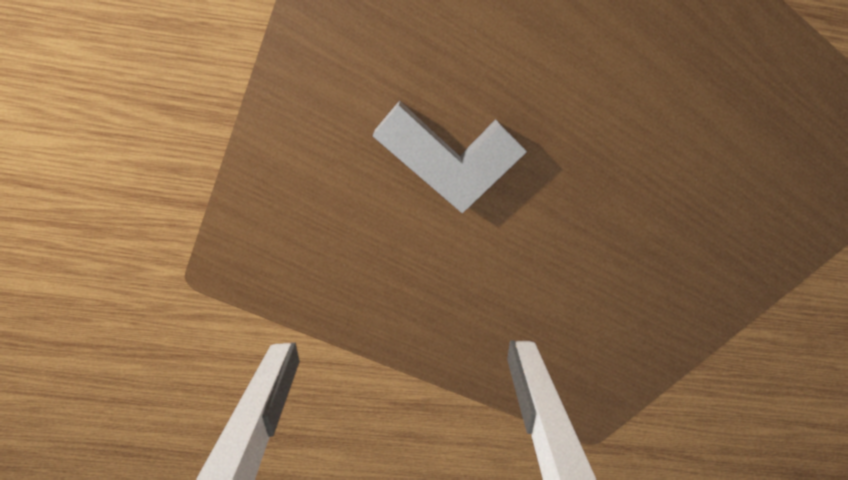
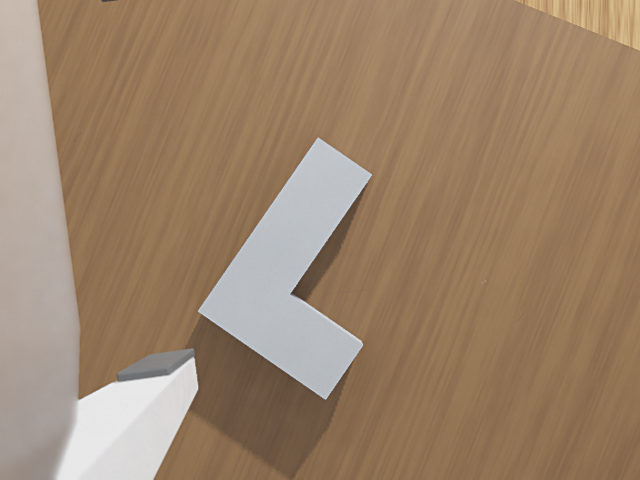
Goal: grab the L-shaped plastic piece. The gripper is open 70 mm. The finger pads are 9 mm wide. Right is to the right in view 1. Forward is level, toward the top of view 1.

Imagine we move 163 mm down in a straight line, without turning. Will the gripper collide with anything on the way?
Yes
